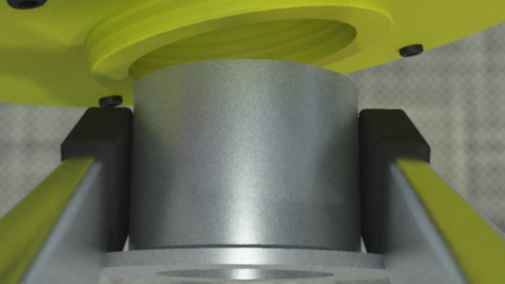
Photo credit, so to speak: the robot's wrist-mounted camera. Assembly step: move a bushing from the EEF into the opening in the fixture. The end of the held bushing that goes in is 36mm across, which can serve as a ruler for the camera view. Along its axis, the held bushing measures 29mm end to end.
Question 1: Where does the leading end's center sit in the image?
(245, 92)

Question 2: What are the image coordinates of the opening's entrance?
(242, 55)

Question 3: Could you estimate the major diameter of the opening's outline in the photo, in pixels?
232 px

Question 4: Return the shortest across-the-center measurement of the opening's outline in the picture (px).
54 px

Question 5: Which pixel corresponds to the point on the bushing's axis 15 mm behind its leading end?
(245, 183)

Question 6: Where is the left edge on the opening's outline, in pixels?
(129, 76)

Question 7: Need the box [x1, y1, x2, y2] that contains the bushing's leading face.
[134, 59, 357, 118]

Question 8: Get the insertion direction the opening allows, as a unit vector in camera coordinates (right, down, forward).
[-0.17, -0.97, 0.15]

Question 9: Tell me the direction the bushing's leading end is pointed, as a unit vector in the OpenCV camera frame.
[0.01, -0.97, 0.23]

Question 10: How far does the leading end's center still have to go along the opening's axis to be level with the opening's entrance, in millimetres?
5.8 mm

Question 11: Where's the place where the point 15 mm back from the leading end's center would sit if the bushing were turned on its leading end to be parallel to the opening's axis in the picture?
(261, 183)

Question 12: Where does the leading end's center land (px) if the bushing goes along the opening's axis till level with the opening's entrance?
(239, 58)

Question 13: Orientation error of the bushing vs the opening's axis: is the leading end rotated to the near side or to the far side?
far side

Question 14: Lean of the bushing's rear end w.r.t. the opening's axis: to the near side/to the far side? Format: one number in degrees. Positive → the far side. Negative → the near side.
-5

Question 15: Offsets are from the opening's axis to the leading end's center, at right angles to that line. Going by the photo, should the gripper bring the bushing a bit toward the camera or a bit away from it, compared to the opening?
A bit toward the camera, 1.2 mm.

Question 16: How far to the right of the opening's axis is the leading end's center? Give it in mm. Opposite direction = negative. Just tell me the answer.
-0.6

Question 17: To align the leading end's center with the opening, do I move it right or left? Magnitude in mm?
right, 0.6 mm

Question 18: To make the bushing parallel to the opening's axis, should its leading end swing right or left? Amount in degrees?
left, 10°

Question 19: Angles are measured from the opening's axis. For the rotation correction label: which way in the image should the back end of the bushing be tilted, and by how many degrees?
Right, 10°

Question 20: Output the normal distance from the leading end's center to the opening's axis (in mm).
1.3 mm
